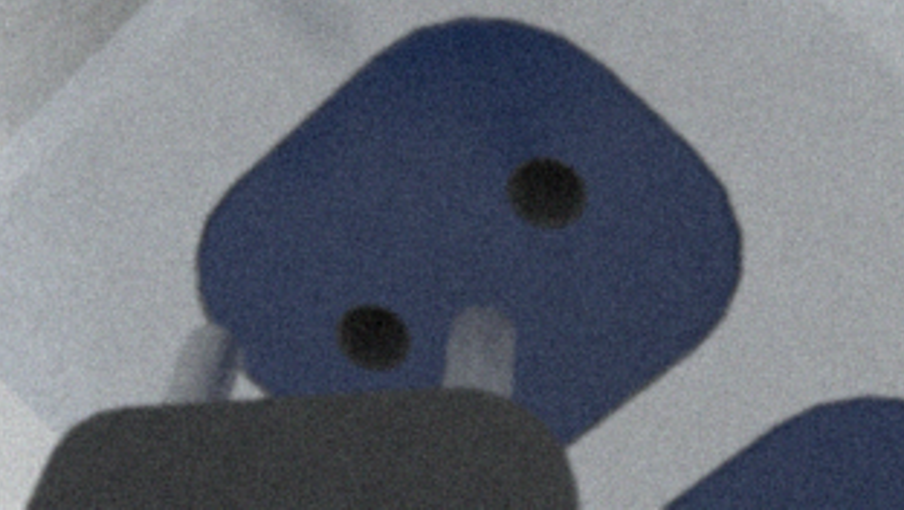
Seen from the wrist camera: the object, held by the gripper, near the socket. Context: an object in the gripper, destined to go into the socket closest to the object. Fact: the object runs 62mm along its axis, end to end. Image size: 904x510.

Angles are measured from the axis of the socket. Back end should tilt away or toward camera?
away

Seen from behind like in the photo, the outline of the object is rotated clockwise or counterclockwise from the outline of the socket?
clockwise

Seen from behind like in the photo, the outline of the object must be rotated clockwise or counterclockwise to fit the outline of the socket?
counterclockwise

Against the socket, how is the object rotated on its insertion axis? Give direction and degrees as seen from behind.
Clockwise 37°

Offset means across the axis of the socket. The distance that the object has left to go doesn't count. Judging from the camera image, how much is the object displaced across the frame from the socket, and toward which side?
6.4 mm toward the left

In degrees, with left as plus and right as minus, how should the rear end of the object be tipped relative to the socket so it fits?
+2°

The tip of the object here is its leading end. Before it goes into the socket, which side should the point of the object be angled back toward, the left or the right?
It should be angled back toward the right.
